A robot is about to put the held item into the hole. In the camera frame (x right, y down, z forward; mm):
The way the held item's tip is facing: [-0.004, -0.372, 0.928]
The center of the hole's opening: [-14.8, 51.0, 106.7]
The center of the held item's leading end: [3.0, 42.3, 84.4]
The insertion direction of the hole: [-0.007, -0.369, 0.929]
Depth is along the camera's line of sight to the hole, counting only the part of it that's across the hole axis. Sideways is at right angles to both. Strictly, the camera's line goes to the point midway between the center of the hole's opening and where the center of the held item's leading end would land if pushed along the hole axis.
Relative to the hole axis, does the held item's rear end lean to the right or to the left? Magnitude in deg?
0°
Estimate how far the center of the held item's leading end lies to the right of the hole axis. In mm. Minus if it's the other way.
16.6
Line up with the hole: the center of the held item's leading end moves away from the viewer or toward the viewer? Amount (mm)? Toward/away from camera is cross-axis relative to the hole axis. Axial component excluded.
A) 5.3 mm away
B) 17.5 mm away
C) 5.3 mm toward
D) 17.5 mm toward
B
